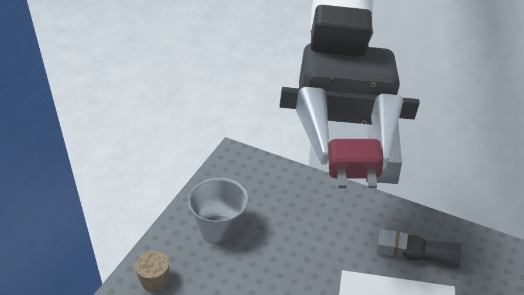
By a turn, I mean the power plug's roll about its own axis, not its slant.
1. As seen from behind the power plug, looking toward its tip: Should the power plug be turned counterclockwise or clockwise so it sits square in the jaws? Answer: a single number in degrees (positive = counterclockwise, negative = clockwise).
7

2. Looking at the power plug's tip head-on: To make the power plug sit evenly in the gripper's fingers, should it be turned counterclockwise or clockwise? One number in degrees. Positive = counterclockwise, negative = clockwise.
-7

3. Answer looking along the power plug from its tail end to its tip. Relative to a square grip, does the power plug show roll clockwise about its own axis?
yes

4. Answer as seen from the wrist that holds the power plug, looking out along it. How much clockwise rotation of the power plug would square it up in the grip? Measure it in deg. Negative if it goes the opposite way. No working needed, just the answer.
-7
